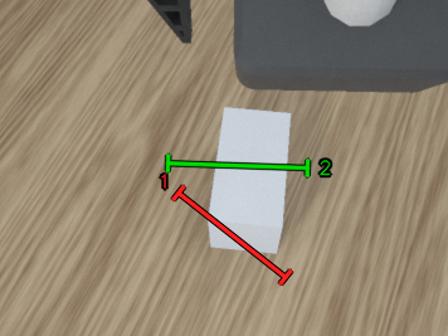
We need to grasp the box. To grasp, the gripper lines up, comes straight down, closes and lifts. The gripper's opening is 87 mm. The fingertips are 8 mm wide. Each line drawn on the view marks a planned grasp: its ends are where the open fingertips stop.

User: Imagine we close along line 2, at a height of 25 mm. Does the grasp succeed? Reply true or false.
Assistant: true
